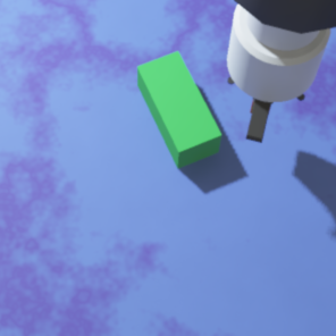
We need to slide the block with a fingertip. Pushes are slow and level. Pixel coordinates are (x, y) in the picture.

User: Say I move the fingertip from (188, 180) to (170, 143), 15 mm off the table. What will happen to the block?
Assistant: It slides, and turns clockwise by about 15° (seen from above).
